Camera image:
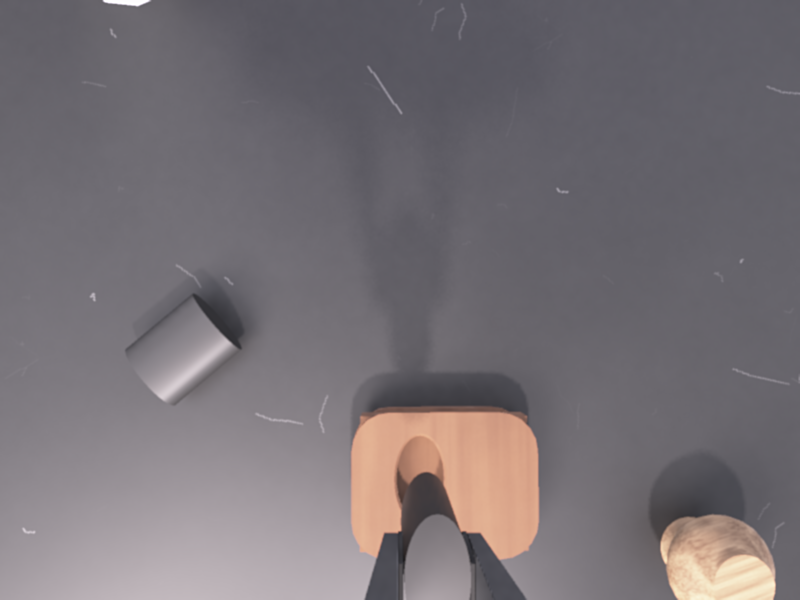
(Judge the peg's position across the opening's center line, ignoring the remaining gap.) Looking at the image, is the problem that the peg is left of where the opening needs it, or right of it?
It's left of it.

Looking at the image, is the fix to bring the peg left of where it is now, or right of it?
The fix is to bring it right.

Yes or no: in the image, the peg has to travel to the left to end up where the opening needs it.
No

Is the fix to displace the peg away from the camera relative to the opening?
No
